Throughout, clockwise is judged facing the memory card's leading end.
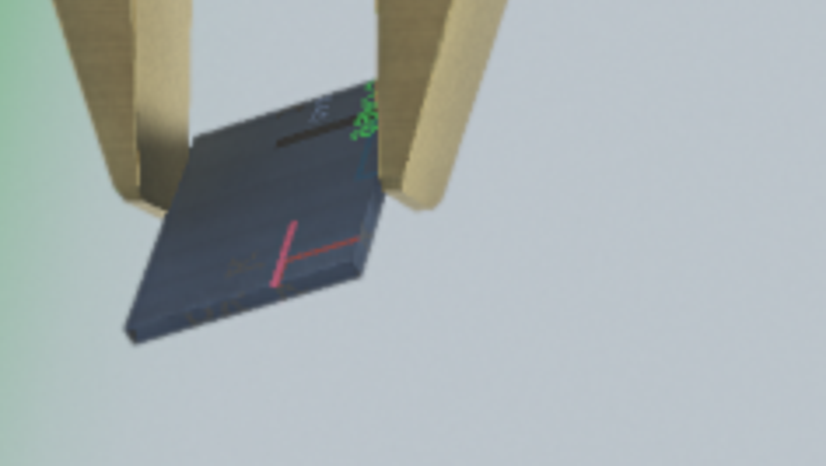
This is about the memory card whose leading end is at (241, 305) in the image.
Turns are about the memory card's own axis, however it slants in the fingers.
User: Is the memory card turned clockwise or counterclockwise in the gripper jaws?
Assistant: Counterclockwise
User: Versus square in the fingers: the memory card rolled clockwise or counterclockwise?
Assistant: Counterclockwise
